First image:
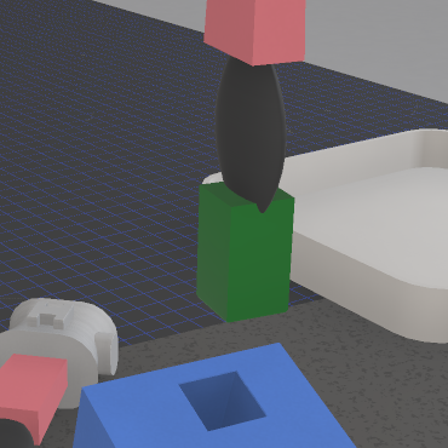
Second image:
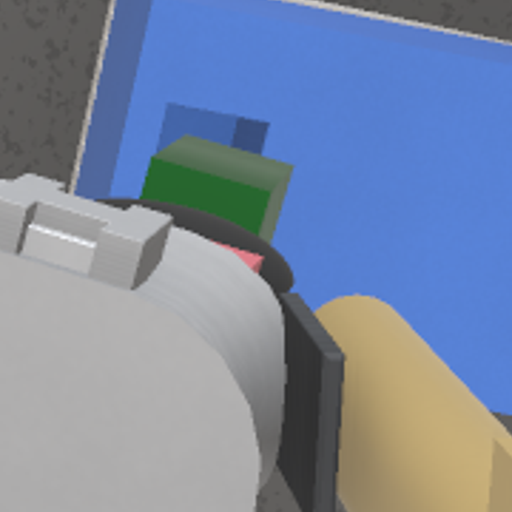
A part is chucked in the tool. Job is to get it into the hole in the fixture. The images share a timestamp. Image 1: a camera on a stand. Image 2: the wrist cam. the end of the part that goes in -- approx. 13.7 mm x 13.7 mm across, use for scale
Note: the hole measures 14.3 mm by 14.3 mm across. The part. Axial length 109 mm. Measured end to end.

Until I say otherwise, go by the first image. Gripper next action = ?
Swing the part's rear end 11 deg right and 15 deg closer to the camera, pivoting on its tip. Roll it 3 deg counterclockwise, as seen from its rear end. Move the part 1.0 mm right and 1.5 mm closer to the camera. Then guide it straight in.

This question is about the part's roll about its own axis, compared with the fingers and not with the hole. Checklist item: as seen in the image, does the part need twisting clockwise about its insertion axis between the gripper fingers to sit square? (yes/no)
No

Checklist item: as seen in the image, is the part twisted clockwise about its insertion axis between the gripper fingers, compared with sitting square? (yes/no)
Yes

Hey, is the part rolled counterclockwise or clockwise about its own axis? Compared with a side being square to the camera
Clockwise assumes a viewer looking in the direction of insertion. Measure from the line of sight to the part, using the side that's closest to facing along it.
Counterclockwise
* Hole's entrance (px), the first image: (222, 399)
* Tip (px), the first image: (241, 304)
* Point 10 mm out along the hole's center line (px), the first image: (230, 366)
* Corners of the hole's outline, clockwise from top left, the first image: (178, 383), (235, 370), (266, 415), (208, 430)
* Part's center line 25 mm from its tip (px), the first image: (246, 188)
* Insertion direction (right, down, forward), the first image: [-0.14, 0.76, 0.64]
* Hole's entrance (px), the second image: (207, 163)
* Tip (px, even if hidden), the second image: (225, 201)
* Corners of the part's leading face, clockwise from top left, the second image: (189, 136), (291, 166), (261, 266), (161, 235)
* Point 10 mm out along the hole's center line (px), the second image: (218, 178)
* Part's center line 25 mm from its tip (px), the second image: (192, 233)
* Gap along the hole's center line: 25.8 mm
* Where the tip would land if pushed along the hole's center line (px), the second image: (194, 160)
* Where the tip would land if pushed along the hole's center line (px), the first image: (218, 394)
